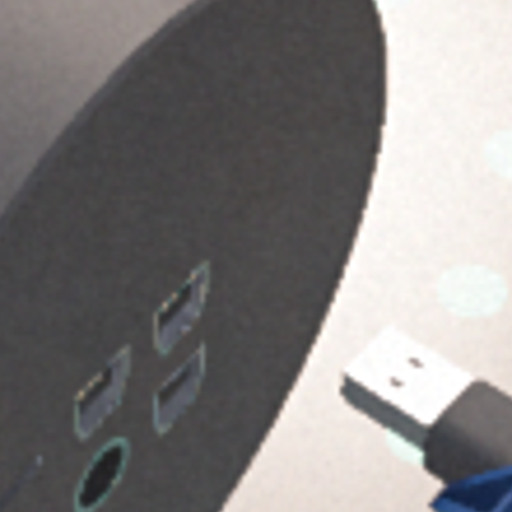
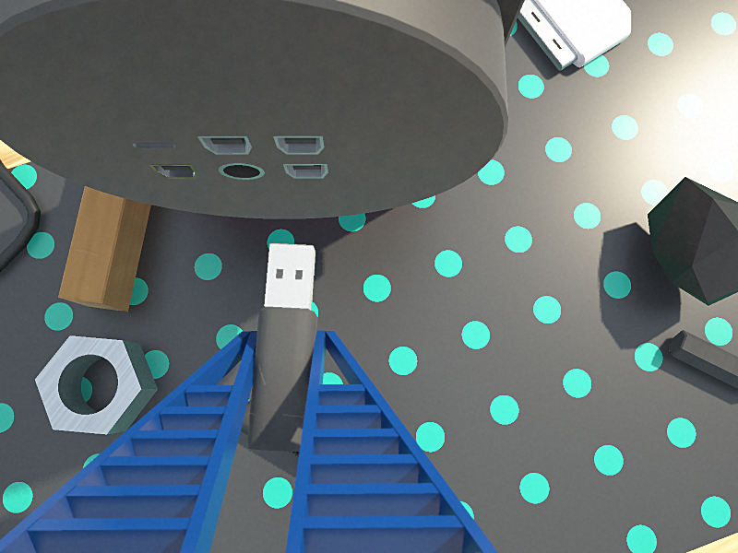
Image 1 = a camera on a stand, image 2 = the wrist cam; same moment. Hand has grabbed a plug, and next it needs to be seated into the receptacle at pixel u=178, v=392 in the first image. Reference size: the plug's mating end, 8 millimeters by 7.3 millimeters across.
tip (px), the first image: (361, 366)
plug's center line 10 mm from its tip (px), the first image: (435, 413)
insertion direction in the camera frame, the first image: [-0.78, -0.49, 0.38]
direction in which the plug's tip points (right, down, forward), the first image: [-0.74, -0.53, 0.41]
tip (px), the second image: (294, 248)
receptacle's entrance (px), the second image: (306, 171)
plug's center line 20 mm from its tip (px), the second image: (285, 354)
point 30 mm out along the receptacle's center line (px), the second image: (305, 297)
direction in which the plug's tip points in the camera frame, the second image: [0.05, -0.98, 0.19]
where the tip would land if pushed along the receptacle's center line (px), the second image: (296, 128)
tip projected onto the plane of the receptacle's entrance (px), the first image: (182, 265)
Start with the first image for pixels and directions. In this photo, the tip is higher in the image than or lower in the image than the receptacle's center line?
higher
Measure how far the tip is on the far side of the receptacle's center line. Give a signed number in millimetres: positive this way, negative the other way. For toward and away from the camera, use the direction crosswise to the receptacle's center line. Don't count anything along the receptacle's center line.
-19.4
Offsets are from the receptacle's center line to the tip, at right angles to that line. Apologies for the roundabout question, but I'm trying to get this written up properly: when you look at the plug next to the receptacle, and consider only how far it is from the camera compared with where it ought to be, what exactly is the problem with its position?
It's too close to the camera
